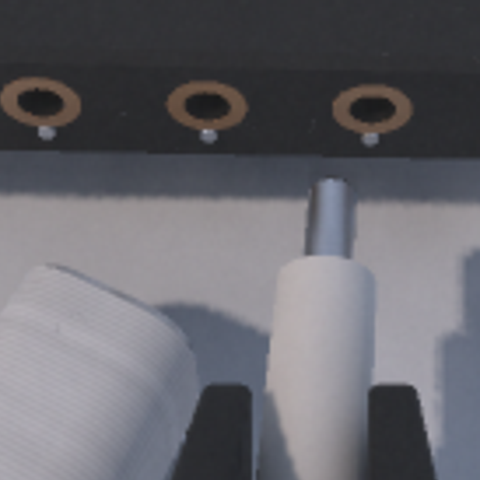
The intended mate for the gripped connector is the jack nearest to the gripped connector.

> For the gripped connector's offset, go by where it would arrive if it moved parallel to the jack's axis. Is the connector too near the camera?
No
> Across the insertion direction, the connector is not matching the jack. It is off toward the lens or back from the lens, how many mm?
Back from the lens, 1.4 mm.
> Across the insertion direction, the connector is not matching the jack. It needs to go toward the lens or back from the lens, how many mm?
Toward the lens, 1.4 mm.
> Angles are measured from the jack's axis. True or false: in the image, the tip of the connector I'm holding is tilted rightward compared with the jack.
True
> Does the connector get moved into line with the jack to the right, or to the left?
right
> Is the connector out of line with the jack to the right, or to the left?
left
